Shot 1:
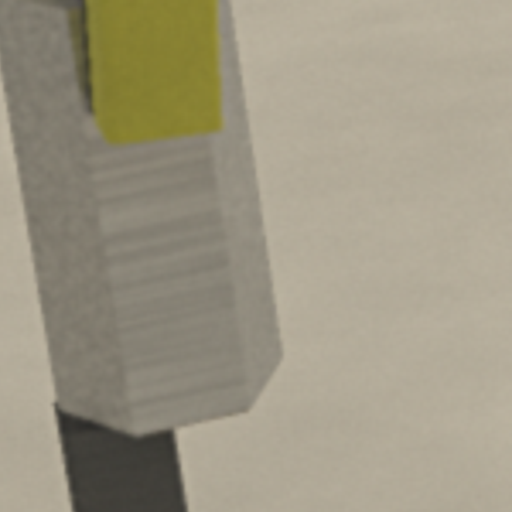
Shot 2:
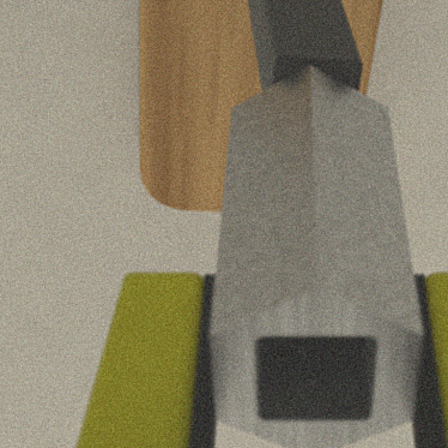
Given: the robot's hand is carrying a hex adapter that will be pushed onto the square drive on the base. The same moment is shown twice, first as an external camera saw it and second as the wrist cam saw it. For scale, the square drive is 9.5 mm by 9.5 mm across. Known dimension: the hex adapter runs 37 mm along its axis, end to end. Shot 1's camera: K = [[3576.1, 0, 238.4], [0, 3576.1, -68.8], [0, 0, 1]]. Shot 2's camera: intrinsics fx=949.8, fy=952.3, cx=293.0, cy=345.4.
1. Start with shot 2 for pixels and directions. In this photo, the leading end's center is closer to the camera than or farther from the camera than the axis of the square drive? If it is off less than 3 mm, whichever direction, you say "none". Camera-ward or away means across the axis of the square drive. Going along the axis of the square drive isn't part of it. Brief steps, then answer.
Shot 2: leading end at [309, 146], square drive at [314, 99]
Shot 1: leading end at [171, 386], square drive at [111, 408]
Let g be the gap along the axis, d the offset away from shot 2's camera, and s the offset to the right in shot 2
s ≈ -1.7 mm
In shot 2 it looks 4.8 mm out along the axis: 0.49 g + 0.87 d + 0.01 s = 4.8
In shot 1 it looks 0.9 mm out along the axis: 0.95 g + 0.11 d + 0.31 s = 0.9
Solving: g = 0.9 mm, d = 5.0 mm
Final answer: farther
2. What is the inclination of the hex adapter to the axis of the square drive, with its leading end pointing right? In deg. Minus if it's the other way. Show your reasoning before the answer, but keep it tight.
Leading end at [309, 146]
30 mm back along its center line: [313, 321]
If it were straight, that would be at [347, 322]
The difference has a component of 32.2 px left
At about 11.26 px/mm, that's 32.2 / 11.26 = 2.9 mm
Its rear end leans asin(2.9 / 30) = 6° that way, so its leading end points right
Final answer: 6
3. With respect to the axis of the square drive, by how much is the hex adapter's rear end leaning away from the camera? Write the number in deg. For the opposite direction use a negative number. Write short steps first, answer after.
If it were straight, the hex adapter would be seen about 32° from end-on
It's seen about 30° from end-on
Its rear end leans 32 - 30 = 2° closer to the camera, so its leading end points farther from the camera
Final answer: -2
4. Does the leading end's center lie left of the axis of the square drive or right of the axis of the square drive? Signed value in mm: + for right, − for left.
-1.7
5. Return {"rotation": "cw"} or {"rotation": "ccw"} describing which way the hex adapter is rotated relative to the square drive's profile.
{"rotation": "ccw"}
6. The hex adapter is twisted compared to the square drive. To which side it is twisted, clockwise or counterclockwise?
Counterclockwise
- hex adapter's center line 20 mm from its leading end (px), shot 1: [136, 166]
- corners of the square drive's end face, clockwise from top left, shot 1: [52, 400], [162, 380], [172, 415], [59, 436]
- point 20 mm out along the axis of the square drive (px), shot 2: [339, 202]
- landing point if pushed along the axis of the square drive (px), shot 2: [308, 141]
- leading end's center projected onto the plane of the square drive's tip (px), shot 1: [173, 396]
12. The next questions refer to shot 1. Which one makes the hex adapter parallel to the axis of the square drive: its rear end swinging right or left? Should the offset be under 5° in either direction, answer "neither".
neither
